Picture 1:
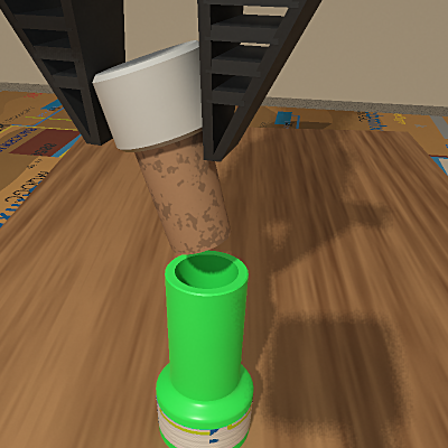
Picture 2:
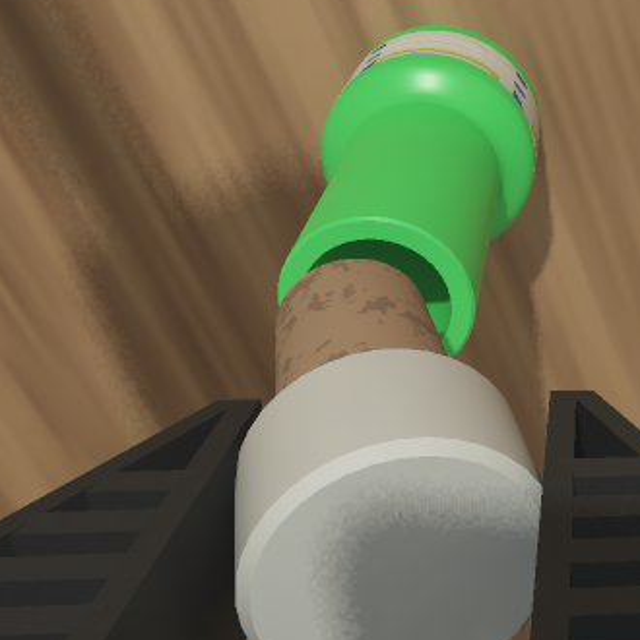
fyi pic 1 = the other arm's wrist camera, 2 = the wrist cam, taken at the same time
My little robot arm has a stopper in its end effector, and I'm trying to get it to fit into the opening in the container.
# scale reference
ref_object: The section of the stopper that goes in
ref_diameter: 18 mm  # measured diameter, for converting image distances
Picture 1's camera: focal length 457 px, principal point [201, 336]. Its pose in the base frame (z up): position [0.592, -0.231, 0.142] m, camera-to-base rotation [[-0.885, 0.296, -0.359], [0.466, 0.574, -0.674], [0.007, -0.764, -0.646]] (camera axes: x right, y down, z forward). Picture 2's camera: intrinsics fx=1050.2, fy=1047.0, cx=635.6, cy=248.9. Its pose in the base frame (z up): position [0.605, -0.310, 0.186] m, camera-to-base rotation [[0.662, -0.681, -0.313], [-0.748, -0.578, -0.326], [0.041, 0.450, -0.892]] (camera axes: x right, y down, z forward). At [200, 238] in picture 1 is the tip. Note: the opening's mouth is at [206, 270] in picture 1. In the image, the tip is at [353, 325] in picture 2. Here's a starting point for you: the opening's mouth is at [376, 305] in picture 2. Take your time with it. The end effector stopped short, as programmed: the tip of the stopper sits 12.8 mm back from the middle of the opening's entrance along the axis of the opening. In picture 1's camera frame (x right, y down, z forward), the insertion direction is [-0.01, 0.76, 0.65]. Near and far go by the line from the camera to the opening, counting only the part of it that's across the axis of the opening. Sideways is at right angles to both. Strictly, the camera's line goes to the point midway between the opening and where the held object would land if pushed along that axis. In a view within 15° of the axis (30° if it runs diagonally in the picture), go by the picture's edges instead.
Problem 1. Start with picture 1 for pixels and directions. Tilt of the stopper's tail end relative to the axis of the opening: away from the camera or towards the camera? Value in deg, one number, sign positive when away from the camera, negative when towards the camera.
4
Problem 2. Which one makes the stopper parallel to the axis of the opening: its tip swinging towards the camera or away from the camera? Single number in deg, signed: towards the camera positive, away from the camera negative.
-4
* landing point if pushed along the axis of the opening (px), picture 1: [200, 278]
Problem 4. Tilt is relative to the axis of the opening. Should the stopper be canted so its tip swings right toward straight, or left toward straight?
Left
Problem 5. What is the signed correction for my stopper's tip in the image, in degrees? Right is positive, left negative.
-16°
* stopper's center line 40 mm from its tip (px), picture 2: [401, 552]
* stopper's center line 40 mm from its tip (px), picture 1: [150, 75]
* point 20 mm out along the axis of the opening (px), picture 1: [207, 206]
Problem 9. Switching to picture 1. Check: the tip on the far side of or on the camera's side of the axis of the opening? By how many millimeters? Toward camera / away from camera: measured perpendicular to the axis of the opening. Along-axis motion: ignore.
camera's side, 4 mm
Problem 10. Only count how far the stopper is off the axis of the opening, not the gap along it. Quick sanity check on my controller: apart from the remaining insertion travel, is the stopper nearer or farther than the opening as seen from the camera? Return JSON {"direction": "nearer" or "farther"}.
{"direction": "nearer"}
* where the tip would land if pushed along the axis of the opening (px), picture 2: [373, 273]
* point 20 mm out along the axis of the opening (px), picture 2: [343, 396]
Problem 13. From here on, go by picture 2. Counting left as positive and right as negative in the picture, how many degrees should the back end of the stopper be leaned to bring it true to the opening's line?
15°
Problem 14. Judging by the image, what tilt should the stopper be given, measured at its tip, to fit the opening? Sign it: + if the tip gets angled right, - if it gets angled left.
15°
